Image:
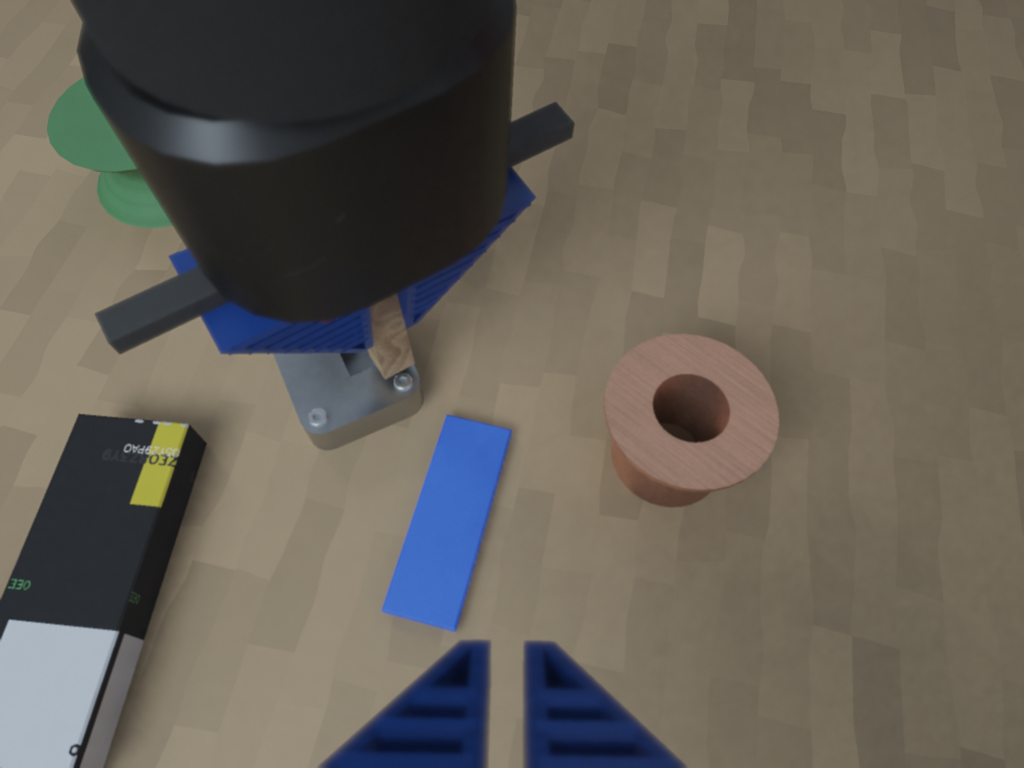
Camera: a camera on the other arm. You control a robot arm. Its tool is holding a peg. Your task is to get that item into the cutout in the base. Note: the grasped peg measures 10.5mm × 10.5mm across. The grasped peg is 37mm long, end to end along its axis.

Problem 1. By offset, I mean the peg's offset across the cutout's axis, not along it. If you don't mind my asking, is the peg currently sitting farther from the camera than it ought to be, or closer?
closer
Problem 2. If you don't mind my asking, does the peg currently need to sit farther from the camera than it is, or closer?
farther
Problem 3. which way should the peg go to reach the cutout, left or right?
left
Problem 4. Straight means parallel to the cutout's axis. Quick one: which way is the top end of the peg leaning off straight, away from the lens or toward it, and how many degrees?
Away from the lens, 2°
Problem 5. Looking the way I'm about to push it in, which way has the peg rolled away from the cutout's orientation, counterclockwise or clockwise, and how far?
Counterclockwise, 6°.
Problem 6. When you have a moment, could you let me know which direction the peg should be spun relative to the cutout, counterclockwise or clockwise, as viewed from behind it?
Clockwise
